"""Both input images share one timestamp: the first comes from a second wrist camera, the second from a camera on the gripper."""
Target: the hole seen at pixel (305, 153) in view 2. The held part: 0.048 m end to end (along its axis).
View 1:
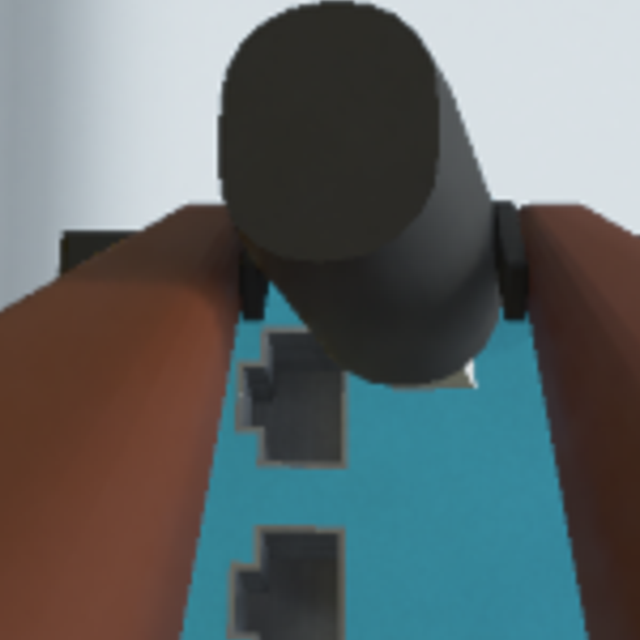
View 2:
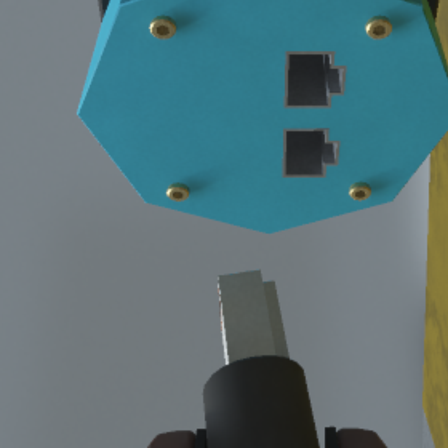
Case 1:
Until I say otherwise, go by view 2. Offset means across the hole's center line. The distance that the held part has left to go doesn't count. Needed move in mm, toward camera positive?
-0.7 mm
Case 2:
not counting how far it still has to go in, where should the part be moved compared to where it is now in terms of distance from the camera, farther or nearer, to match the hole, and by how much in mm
farther, 0.7 mm
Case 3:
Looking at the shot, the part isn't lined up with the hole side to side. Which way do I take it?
Right
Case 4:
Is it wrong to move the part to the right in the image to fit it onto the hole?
No
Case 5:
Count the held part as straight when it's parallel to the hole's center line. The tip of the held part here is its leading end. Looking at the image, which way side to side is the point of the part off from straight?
Left
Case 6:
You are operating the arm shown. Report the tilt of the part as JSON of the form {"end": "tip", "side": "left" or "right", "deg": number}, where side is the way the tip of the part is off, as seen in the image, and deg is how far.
{"end": "tip", "side": "left", "deg": 9}
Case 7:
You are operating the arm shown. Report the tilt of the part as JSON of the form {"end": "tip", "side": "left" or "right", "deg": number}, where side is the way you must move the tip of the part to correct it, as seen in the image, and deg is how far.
{"end": "tip", "side": "right", "deg": 9}
